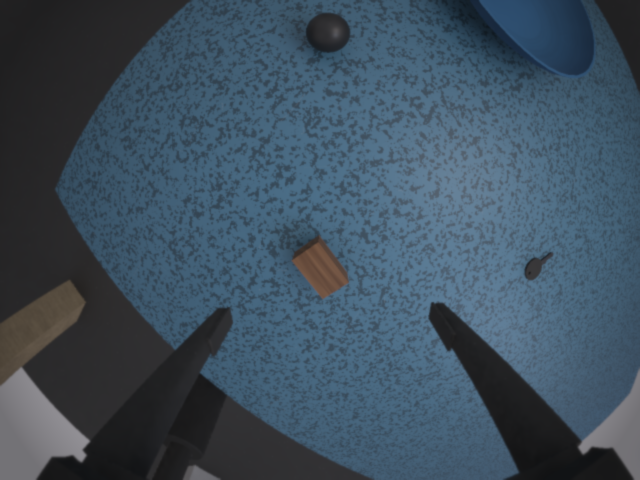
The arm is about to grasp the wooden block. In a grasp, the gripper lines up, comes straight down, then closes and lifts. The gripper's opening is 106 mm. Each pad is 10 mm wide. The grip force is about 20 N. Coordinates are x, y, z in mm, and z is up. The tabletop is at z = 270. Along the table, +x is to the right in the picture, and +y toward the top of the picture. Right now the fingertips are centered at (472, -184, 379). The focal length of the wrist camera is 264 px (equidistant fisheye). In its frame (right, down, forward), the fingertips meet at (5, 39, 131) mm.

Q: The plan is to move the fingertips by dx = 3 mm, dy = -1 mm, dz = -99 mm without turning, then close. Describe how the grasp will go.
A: It's held firmly, and lifts cleanly.

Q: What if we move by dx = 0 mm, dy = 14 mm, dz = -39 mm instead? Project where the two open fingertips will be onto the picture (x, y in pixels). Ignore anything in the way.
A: (248, 264) and (412, 260)

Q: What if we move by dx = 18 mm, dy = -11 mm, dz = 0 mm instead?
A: (265, 333) and (453, 324)

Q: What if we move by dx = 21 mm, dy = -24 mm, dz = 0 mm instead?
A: (273, 352) and (453, 342)

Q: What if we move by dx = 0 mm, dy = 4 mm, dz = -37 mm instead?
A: (248, 279) and (411, 275)

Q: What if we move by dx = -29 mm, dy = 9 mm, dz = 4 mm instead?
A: (180, 299) and (381, 300)

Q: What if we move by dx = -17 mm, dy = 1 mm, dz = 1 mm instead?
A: (203, 311) and (401, 310)

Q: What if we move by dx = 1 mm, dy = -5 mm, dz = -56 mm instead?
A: (259, 280) and (404, 276)

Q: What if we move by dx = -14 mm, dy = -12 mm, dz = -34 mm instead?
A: (230, 302) and (388, 300)
